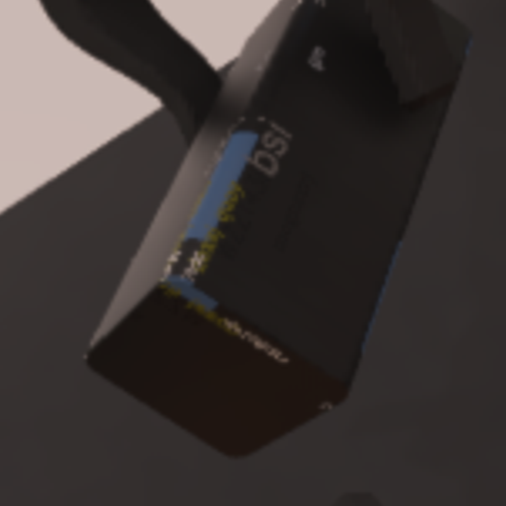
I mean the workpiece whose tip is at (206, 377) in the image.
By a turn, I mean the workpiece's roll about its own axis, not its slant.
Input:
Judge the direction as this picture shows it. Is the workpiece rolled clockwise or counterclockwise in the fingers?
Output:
Counterclockwise
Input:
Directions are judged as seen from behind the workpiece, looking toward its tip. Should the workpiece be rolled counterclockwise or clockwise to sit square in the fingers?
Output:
Counterclockwise
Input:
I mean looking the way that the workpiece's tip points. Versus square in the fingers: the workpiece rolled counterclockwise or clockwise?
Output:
Clockwise
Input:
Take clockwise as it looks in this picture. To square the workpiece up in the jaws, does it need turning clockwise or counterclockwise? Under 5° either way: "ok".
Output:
Clockwise
